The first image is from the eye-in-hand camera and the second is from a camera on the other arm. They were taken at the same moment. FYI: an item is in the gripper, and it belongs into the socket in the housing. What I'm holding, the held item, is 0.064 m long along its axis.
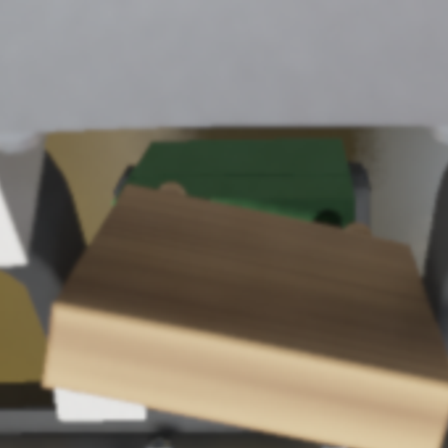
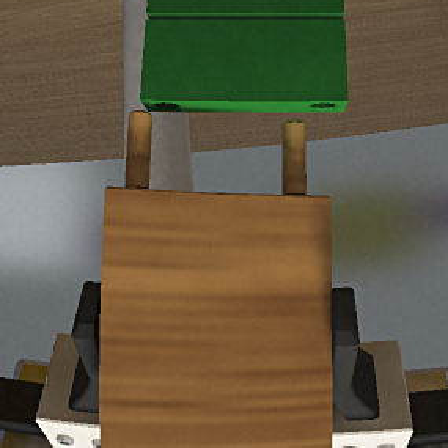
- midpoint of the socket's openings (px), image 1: [233, 225]
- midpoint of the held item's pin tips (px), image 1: [264, 215]
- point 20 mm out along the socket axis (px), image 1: [226, 264]
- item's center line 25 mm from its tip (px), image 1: [260, 264]
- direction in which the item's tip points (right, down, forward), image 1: [-0.01, -0.46, 0.89]
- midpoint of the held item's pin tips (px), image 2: [218, 117]
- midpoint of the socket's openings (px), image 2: [244, 107]
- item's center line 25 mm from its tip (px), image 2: [216, 250]
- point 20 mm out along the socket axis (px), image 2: [243, 214]
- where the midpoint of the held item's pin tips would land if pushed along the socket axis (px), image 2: [218, 109]
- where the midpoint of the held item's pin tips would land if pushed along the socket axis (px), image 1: [265, 212]
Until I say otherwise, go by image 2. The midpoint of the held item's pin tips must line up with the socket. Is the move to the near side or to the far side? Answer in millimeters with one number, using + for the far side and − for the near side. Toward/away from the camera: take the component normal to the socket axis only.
-2.3
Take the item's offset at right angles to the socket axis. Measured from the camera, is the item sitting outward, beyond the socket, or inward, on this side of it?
Outward
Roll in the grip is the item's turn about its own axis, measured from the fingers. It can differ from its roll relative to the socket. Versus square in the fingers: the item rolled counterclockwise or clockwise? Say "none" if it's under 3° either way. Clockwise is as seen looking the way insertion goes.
clockwise
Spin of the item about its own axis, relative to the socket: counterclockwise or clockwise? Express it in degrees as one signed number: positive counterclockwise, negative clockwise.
-13
